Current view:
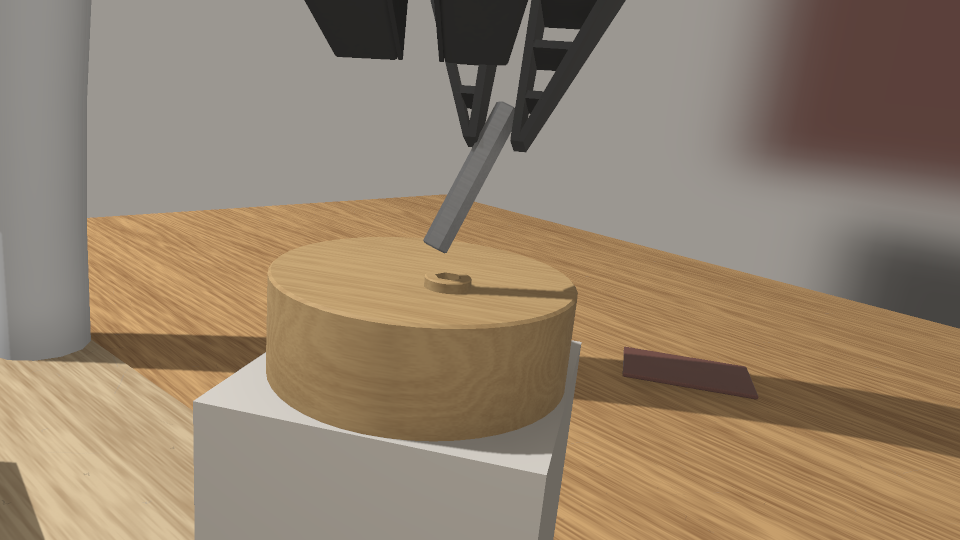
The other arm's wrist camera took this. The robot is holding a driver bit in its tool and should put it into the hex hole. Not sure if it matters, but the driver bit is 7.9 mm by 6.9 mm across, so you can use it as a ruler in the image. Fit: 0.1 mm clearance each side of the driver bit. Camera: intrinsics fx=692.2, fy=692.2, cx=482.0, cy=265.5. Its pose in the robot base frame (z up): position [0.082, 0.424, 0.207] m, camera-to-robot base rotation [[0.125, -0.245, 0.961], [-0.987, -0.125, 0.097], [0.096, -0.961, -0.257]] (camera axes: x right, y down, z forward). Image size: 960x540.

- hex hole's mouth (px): (448, 276)
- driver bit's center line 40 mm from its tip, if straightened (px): (445, 106)
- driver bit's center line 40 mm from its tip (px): (499, 125)
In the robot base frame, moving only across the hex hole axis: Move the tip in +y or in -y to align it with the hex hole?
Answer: -y
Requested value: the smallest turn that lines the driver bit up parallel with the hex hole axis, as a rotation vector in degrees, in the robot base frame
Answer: [-21, -15, 0]
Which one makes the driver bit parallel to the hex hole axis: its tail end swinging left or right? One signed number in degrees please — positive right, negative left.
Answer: -23
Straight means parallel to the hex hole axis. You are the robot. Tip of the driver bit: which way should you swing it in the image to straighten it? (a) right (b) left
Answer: a
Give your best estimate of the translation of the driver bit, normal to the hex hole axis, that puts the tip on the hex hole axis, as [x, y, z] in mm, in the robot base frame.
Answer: [1.5, -4.7, 0.0]
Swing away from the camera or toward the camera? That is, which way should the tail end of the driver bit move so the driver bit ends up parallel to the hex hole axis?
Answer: toward
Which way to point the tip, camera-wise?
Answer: Away from the camera.
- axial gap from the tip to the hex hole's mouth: 8 mm
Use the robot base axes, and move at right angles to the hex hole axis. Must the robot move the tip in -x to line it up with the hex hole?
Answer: no
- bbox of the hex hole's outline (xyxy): [435, 272, 461, 280]
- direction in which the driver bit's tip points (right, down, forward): [-0.47, 0.88, 0.03]
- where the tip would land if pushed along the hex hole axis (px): (431, 275)
